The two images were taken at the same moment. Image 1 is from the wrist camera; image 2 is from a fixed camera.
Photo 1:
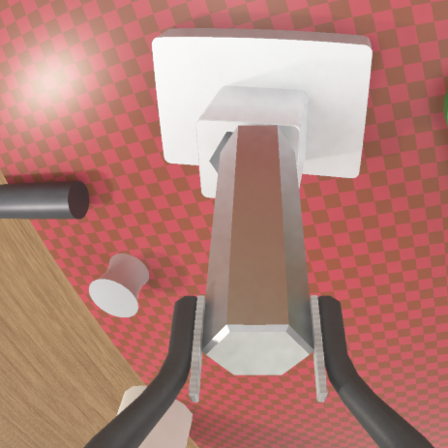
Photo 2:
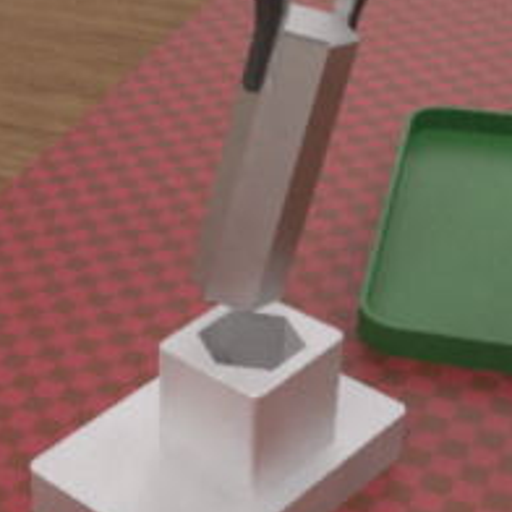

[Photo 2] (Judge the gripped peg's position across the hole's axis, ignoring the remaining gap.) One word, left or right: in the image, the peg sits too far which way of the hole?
left
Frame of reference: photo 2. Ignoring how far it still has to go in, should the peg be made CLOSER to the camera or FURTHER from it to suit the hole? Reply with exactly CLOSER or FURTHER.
CLOSER
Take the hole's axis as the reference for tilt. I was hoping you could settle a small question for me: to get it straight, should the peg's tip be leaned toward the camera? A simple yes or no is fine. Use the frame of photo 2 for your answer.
No
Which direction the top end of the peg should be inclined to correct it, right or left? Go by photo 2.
It should be inclined to the left.
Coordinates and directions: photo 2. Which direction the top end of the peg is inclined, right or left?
It is inclined to the right.
